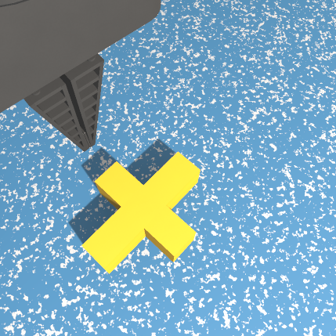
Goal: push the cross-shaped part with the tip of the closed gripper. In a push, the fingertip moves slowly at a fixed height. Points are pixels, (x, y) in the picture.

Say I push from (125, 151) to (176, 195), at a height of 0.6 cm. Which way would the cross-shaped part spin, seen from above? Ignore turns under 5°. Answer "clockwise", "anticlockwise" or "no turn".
clockwise
